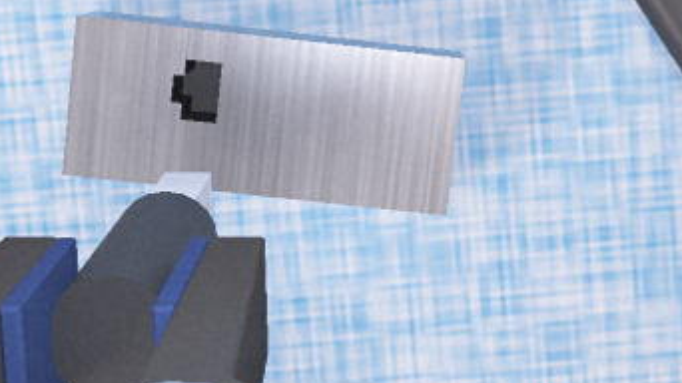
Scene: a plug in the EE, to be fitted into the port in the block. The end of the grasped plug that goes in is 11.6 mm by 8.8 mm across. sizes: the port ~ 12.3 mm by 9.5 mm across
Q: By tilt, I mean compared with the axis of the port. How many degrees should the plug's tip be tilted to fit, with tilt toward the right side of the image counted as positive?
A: -2°
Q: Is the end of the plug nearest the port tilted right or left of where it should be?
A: right
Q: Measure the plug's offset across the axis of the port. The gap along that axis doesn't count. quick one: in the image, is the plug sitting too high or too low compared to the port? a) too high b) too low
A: b
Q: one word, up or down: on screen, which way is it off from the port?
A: down
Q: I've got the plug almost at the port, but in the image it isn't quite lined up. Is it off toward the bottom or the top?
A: bottom
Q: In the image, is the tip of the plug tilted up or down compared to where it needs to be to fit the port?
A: up
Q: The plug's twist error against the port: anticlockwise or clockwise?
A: The twist error is anticlockwise.
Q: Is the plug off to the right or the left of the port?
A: It's off to the right.
